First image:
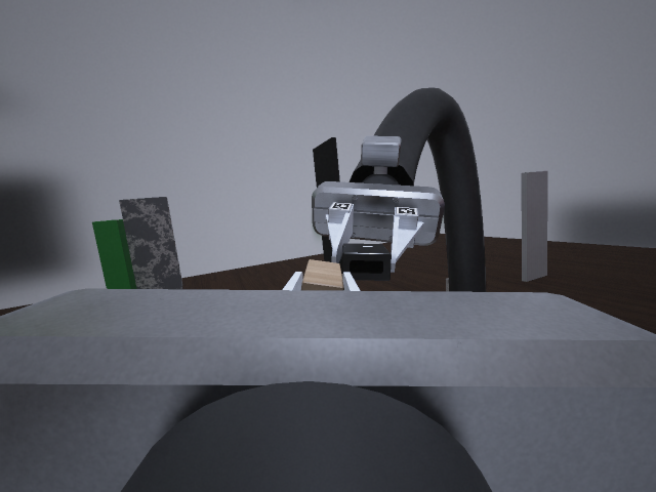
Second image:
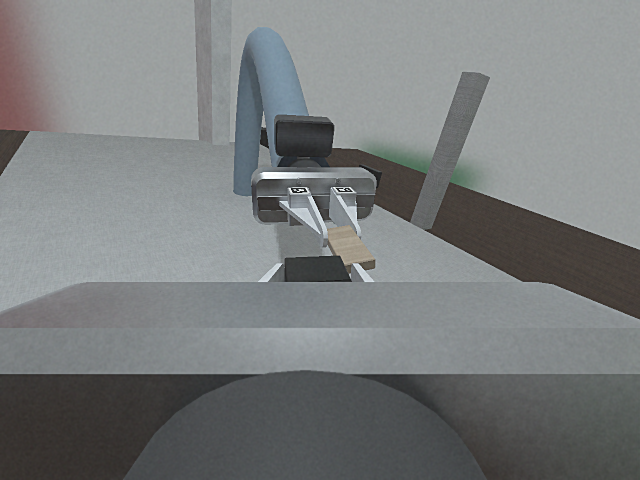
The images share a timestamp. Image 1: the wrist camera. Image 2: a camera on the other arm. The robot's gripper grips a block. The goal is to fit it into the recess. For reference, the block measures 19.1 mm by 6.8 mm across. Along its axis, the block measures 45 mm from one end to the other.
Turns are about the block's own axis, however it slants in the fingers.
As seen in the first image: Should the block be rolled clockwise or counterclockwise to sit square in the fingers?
counterclockwise

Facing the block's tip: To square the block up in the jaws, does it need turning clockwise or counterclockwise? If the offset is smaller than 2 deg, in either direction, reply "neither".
clockwise

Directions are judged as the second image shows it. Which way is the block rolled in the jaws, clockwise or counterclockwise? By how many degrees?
counterclockwise, 7.5 deg

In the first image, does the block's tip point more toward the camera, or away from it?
away
